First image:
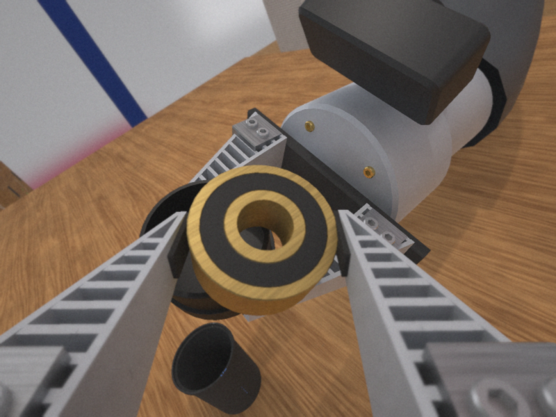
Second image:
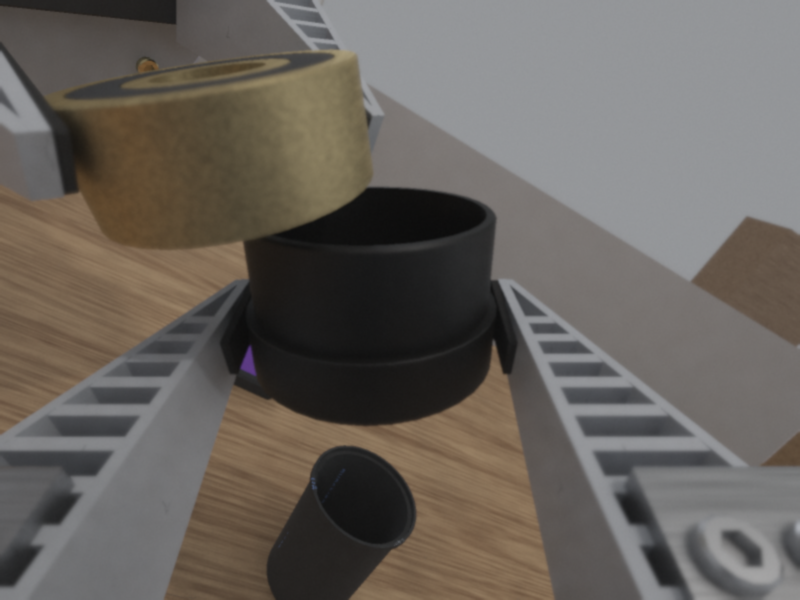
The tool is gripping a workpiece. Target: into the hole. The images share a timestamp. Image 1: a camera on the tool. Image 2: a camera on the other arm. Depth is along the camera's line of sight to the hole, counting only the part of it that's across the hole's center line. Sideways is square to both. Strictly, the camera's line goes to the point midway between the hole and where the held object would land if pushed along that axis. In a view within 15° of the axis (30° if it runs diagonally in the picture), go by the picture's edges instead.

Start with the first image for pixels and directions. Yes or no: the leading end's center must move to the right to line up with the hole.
No
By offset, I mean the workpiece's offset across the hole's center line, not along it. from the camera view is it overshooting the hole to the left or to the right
to the right
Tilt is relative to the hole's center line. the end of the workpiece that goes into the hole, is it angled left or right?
left
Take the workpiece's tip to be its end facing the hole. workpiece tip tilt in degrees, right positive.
-10.8
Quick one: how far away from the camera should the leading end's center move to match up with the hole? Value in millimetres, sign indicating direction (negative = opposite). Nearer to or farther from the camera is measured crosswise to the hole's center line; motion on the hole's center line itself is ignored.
14.2
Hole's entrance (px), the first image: [204, 232]
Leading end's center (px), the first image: [258, 248]
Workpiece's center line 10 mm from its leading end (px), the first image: [262, 233]
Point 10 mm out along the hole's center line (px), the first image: [196, 217]
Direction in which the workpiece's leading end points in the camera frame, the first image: [-0.18, 0.52, 0.84]
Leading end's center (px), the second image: [244, 187]
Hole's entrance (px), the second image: [370, 209]
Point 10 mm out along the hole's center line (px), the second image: [368, 147]
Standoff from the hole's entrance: 5.4 mm
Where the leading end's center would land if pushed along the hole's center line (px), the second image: [250, 222]
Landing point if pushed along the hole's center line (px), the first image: [259, 254]
